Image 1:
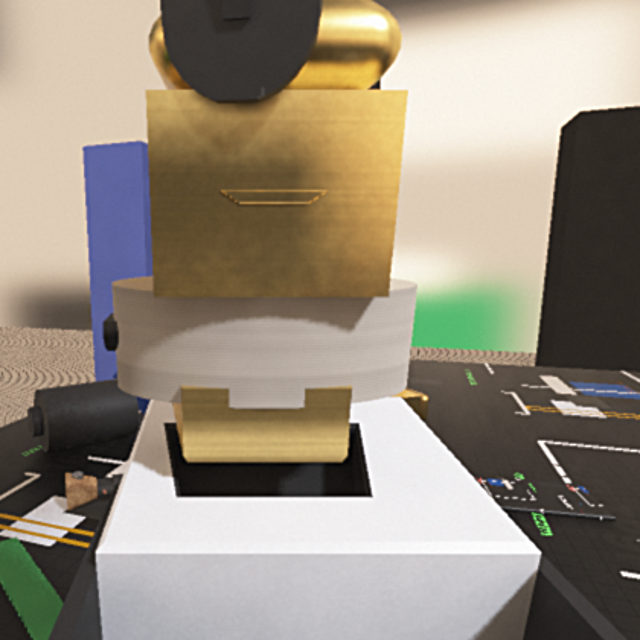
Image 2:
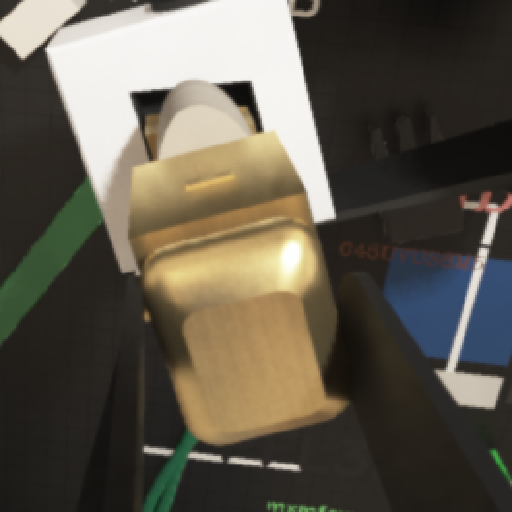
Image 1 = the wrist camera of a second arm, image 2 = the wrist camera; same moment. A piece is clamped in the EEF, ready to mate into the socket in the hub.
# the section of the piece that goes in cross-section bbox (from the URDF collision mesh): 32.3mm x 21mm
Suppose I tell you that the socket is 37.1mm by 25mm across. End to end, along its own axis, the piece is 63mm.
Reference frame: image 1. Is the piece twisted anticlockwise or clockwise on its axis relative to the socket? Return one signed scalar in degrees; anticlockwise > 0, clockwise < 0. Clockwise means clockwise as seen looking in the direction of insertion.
0

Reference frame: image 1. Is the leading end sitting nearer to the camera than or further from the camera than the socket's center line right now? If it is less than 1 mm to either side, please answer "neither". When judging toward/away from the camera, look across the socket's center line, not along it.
neither

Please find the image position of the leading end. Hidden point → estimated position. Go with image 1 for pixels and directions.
[260, 433]

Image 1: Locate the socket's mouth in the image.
[267, 454]

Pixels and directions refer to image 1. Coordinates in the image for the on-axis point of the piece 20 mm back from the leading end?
[262, 320]

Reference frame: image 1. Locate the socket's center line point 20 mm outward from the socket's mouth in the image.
[270, 344]

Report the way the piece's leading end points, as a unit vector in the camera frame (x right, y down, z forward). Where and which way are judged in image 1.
[0.00, 0.96, 0.29]

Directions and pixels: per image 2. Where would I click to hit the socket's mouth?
[209, 155]

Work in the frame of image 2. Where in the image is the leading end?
[212, 168]

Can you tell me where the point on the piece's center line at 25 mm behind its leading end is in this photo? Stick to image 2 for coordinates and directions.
[224, 222]

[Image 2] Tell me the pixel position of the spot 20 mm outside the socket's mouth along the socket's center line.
[217, 194]

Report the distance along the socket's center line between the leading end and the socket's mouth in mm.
4.1 mm

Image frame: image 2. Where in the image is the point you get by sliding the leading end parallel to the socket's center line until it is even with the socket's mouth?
[210, 160]

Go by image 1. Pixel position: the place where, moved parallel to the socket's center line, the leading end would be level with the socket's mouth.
[259, 454]
